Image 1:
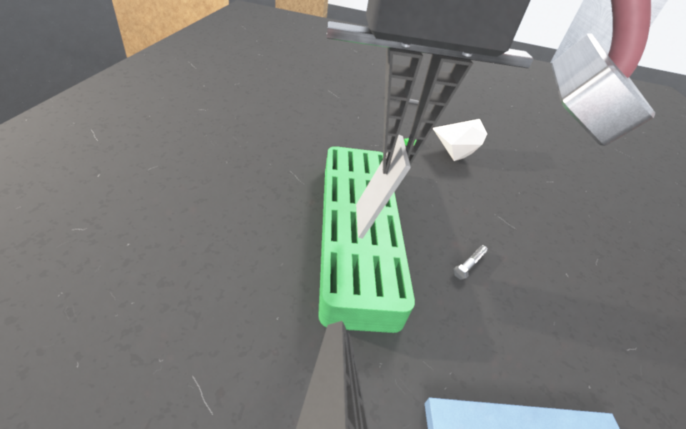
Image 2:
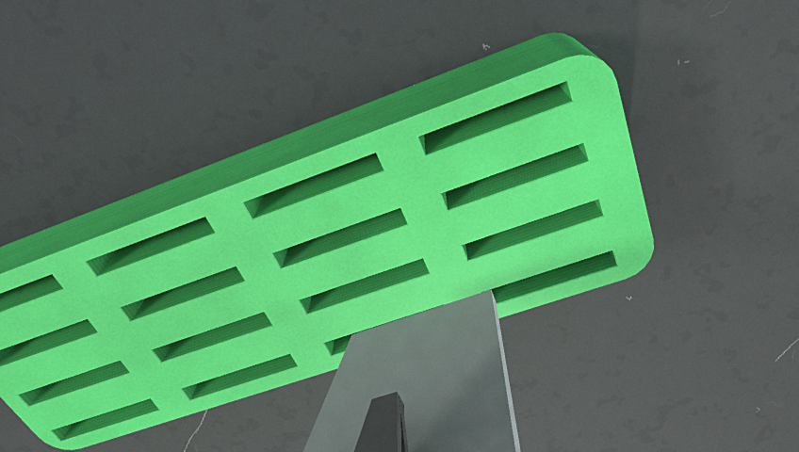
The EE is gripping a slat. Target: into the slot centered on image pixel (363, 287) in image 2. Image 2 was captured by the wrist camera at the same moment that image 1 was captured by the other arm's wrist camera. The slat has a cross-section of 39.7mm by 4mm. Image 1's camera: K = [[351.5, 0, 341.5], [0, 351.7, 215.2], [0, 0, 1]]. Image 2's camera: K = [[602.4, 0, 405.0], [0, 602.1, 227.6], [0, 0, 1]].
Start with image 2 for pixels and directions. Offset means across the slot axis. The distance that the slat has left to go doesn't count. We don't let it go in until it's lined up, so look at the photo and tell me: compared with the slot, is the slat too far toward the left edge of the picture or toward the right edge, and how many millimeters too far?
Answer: Toward the right edge, 17.3 mm
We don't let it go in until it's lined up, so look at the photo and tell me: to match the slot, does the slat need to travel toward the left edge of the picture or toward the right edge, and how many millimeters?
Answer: Toward the left edge, 17.3 mm
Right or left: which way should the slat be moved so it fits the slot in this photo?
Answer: left
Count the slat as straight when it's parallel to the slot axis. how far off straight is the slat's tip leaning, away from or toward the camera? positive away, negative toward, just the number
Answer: +14°
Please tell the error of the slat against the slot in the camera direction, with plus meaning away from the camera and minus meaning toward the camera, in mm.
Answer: -7.3 mm
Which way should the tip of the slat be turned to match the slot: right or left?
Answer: Left
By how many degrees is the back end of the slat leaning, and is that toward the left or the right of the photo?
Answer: 5°, toward the left.
